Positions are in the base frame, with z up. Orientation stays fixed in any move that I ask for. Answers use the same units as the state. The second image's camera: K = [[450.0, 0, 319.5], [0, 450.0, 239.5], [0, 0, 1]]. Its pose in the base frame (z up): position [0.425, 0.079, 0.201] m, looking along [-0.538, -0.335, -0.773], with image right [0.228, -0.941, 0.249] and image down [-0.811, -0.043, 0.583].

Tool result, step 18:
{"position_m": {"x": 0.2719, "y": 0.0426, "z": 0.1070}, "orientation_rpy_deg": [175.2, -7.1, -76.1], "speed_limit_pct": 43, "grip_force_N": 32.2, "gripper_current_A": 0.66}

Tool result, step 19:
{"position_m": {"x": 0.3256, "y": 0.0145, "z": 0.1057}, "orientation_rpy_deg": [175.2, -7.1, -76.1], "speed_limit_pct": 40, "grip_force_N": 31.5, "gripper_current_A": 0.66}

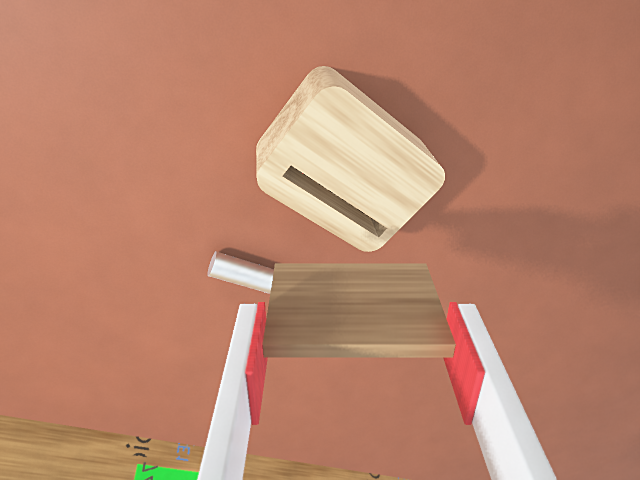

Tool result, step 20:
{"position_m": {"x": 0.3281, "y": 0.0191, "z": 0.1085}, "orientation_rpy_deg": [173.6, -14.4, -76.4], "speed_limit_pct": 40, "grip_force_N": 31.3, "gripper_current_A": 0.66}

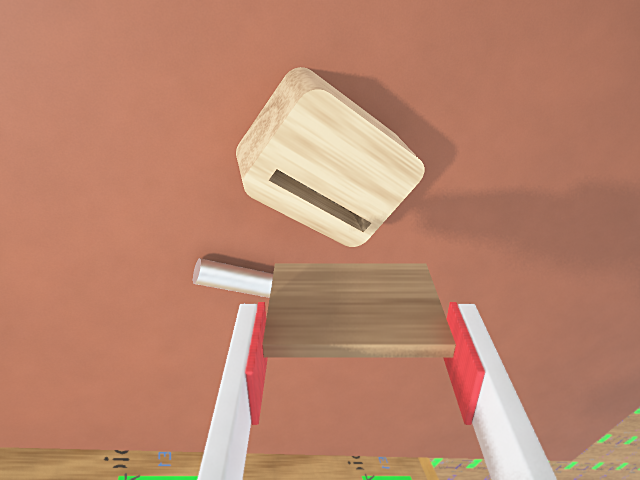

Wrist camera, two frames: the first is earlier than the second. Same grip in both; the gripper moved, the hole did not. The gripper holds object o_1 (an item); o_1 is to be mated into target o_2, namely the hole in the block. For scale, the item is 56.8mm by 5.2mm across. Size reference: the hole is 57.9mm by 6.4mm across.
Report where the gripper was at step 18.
{"x": 0.2719, "y": 0.0426, "z": 0.1070}
